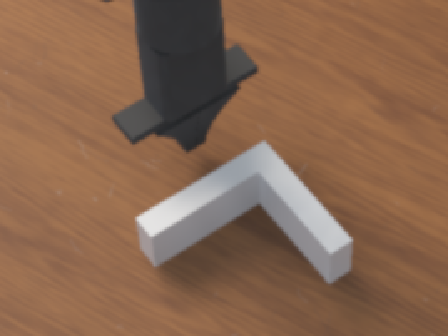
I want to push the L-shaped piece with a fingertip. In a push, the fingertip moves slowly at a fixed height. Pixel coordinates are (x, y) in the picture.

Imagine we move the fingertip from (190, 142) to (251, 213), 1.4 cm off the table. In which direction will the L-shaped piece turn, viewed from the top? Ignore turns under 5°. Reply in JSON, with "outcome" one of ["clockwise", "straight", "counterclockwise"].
{"outcome": "straight"}
